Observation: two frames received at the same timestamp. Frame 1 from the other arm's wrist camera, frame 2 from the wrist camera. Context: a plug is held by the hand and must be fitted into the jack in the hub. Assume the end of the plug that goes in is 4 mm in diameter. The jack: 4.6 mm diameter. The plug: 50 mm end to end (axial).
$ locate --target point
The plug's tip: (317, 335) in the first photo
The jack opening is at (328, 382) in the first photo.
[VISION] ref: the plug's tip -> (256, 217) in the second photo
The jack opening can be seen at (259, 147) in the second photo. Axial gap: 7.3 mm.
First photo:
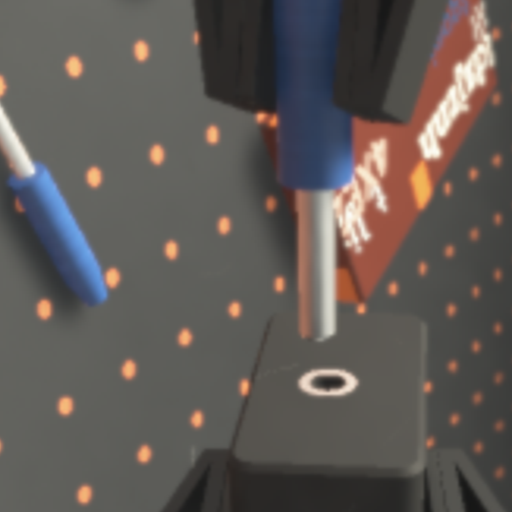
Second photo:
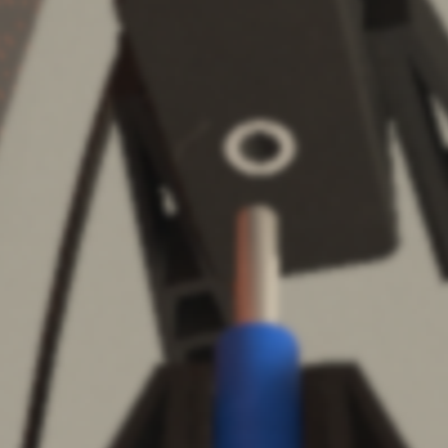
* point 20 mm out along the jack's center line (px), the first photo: (327, 220)
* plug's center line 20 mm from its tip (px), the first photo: (315, 160)
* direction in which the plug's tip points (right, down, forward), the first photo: [0.00, 0.83, 0.56]
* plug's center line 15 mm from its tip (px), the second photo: (256, 326)
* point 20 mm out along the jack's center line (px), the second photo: (261, 289)
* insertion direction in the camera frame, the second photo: [-0.01, -0.79, 0.61]
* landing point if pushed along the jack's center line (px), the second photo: (255, 168)
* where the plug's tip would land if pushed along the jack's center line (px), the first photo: (317, 392)
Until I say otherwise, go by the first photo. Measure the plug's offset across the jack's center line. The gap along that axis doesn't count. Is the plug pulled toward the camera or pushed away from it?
pulled
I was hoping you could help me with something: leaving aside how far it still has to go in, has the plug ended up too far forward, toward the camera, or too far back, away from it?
forward
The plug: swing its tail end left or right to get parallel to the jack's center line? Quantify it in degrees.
0°
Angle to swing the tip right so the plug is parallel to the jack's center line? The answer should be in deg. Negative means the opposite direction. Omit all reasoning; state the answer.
0
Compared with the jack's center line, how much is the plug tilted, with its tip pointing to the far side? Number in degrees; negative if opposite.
0
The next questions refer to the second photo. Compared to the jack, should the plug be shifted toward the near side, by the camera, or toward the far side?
Toward the near side, 2.8 mm.
